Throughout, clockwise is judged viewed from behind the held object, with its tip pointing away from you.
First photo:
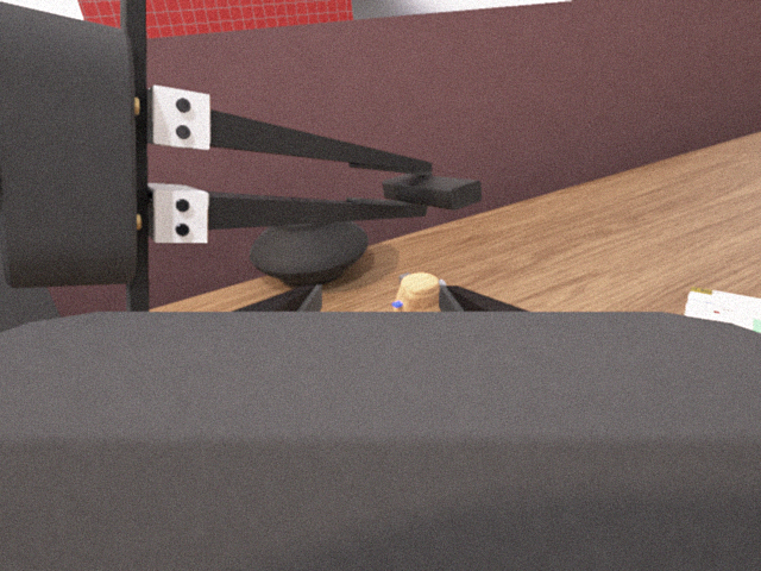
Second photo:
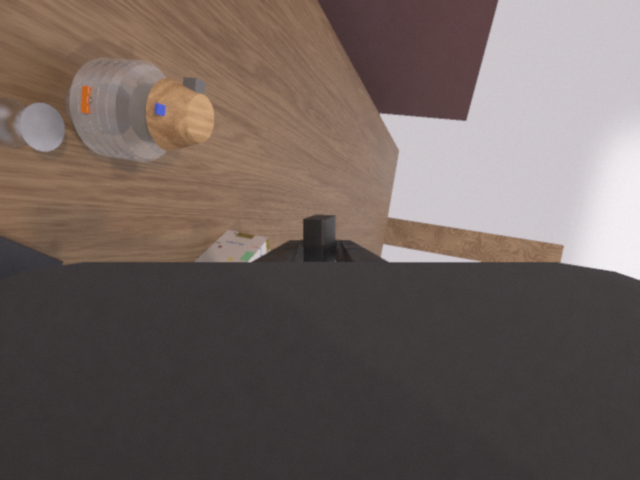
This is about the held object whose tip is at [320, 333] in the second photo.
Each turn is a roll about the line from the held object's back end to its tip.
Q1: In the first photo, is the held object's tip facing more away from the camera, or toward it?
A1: toward
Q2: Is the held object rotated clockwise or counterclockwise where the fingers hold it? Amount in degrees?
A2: clockwise, 18°
